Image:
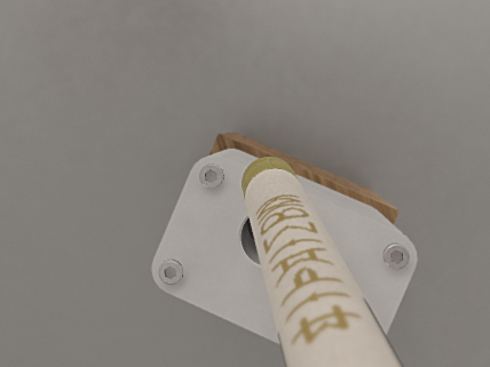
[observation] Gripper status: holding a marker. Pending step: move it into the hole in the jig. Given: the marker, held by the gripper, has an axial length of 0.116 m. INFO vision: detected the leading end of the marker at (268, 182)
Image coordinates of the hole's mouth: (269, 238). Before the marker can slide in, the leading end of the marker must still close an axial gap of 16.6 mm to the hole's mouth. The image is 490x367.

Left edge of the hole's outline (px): (240, 237)
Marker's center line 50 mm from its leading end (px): (303, 271)
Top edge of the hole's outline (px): (269, 209)
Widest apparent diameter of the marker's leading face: 46 px
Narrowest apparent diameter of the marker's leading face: 44 px
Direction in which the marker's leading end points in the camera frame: [-0.03, -0.18, 0.98]
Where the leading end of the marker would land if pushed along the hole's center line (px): (270, 176)
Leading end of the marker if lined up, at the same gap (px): (267, 250)
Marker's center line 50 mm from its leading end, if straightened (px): (259, 208)
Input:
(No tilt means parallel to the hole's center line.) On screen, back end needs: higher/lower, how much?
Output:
Higher, 11°
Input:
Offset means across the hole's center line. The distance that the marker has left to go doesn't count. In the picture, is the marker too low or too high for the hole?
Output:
It's too high in the picture.
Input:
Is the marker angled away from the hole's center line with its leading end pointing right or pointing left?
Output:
Left
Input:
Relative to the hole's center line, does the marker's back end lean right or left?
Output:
Right
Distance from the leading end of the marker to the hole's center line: 15 mm
